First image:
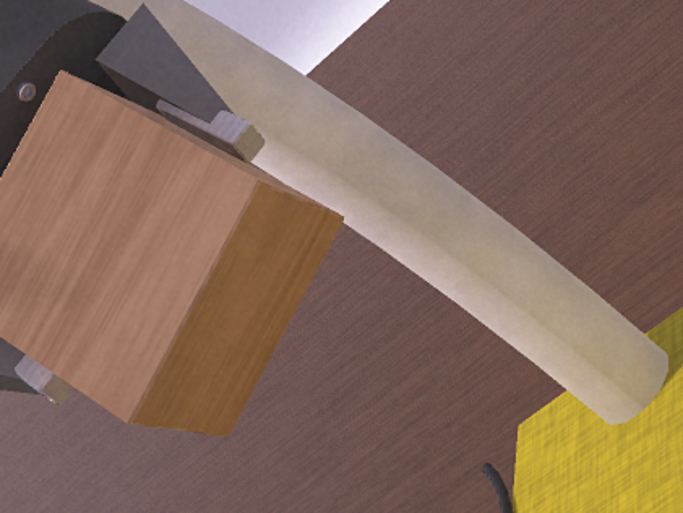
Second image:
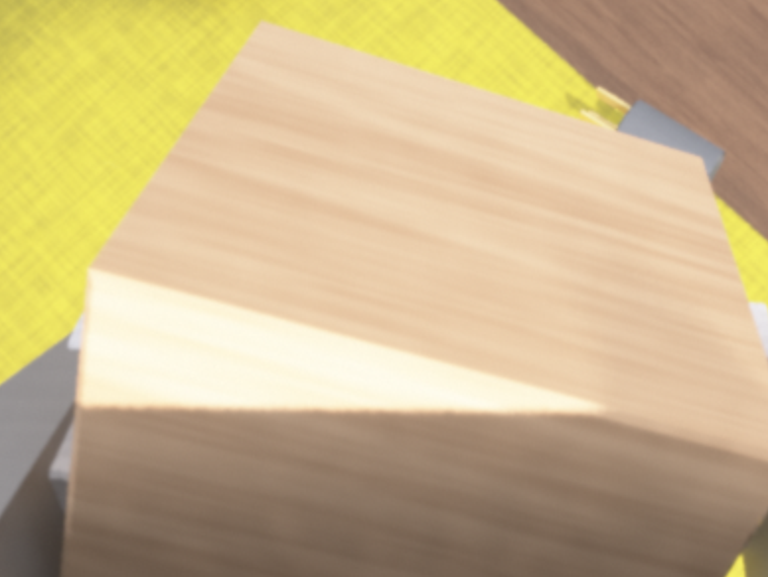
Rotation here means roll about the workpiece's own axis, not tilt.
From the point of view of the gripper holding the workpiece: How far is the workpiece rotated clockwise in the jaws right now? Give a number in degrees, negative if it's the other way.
17.3

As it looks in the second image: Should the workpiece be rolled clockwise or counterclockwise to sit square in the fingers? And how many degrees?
counterclockwise, 17.3 degrees

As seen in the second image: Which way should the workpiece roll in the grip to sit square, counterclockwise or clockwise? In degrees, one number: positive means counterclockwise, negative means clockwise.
17.3
